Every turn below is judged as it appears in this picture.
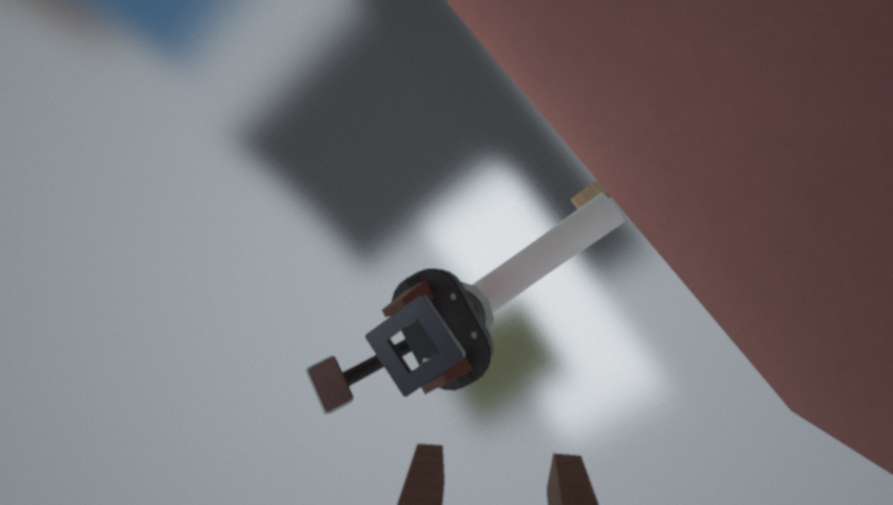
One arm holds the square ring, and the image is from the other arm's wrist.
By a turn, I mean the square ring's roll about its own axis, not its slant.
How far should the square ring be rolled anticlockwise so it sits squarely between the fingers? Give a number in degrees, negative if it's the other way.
-6
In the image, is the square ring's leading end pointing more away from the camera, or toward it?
Toward
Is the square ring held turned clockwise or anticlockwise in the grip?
Anticlockwise
